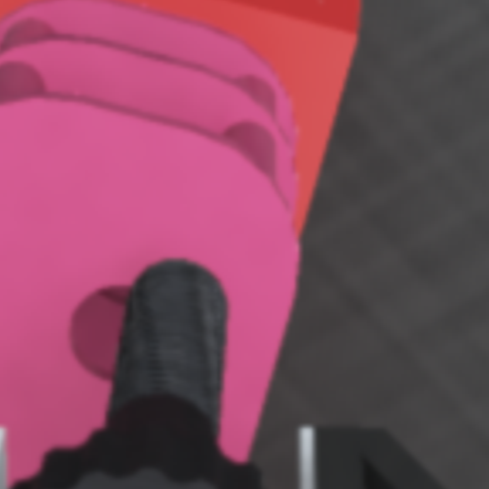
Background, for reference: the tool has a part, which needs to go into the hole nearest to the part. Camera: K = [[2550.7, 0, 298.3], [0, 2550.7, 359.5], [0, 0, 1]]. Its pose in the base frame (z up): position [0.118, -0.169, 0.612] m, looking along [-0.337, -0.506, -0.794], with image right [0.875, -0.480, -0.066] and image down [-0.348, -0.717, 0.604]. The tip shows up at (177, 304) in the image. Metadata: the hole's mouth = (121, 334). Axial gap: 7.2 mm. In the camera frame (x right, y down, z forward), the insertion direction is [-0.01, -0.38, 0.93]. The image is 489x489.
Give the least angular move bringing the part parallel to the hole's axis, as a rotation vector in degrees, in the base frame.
[0, 0, 0]
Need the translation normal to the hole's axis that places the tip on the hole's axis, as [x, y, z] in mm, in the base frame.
[-6.7, -2.2, 1.7]
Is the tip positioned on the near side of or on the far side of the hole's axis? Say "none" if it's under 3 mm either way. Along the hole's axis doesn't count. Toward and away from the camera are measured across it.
near side
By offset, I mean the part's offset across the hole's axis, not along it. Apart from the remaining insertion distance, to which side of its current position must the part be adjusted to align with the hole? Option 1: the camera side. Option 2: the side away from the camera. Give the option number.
2
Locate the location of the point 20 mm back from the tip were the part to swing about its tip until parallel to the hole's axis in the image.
(166, 407)
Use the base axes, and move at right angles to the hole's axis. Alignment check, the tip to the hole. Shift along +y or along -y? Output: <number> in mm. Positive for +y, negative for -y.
-2.2
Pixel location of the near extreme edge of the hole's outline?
(127, 285)
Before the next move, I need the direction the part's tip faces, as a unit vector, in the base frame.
[-0.18, -0.20, -0.96]
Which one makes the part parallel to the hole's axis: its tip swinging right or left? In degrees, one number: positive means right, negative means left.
0
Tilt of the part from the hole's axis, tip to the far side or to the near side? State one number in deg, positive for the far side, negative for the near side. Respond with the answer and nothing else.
0
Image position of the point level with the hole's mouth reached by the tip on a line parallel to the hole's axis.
(181, 272)
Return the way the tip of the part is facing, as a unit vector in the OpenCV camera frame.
[0.00, -0.38, 0.93]
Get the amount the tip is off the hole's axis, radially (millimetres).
7.2
